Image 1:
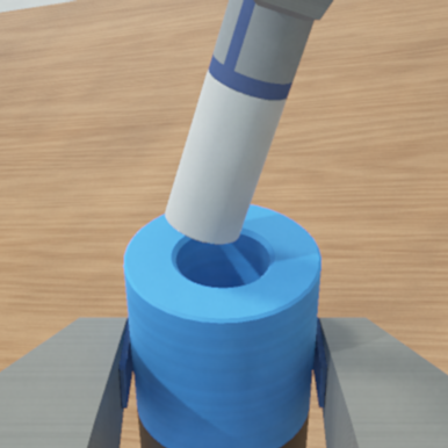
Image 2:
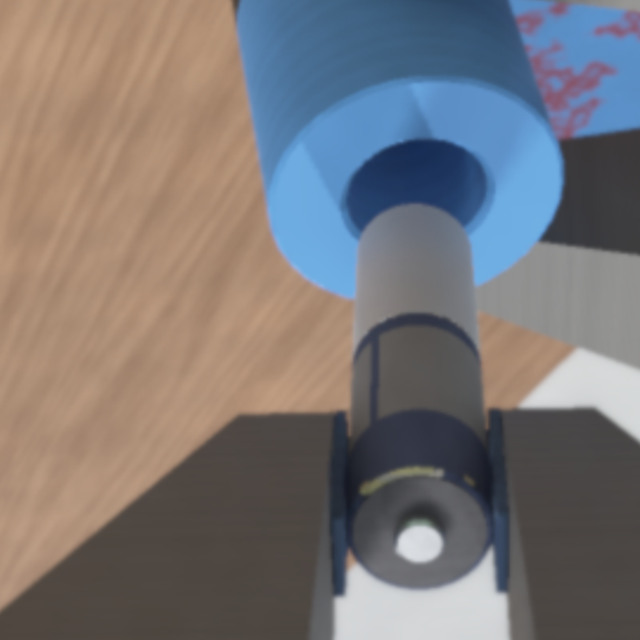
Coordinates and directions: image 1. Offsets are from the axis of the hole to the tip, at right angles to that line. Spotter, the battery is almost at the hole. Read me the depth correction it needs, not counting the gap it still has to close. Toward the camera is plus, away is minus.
+1.2 mm
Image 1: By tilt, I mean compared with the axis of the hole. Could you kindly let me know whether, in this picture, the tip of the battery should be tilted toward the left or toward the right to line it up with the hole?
The tip should be tilted toward the right.
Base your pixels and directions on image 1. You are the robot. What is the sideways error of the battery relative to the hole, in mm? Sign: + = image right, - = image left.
-2.9 mm
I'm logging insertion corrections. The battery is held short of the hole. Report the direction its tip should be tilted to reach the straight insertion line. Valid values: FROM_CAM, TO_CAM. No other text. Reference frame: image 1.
FROM_CAM
